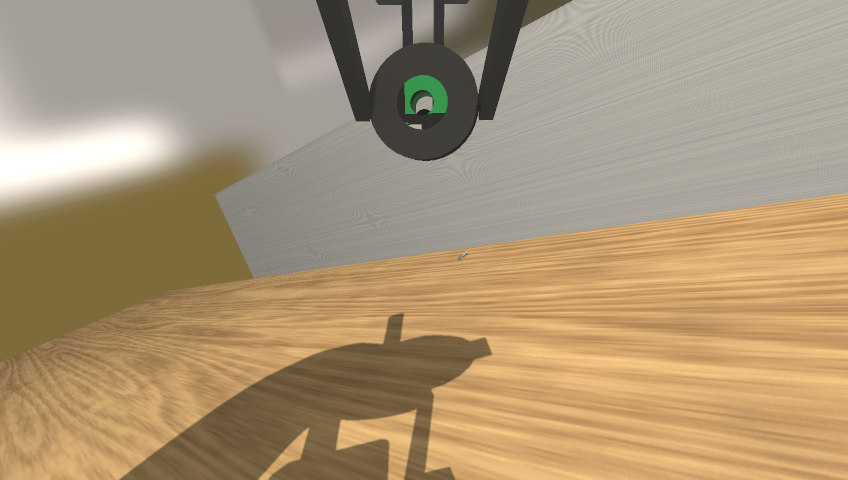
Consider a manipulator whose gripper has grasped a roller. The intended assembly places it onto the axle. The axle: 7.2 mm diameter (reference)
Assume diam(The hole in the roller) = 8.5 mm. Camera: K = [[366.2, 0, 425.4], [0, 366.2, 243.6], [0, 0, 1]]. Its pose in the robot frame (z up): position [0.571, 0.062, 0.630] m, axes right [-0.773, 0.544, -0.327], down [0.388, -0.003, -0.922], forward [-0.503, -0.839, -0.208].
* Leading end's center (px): [426, 108]
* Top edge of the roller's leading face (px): [427, 52]
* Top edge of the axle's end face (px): [424, 108]
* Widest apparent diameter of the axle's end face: 19 px
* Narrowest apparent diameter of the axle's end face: 18 px
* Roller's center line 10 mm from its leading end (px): [422, 102]
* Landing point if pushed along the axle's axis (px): [426, 109]
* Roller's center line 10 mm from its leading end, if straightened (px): [426, 105]

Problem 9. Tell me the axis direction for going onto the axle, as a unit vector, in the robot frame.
[-0.58, -0.81, 0.03]

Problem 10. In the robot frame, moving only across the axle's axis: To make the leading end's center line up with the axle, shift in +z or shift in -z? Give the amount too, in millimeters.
-z, 3 mm

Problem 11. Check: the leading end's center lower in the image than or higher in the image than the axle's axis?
Higher

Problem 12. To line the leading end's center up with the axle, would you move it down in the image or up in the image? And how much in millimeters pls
Down, 3 mm

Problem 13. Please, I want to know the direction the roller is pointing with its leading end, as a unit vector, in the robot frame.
[-0.68, -0.73, -0.10]

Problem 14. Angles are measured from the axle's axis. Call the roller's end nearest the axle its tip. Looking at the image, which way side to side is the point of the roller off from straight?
Right

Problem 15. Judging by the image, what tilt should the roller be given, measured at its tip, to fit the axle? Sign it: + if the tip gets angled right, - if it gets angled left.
-9°
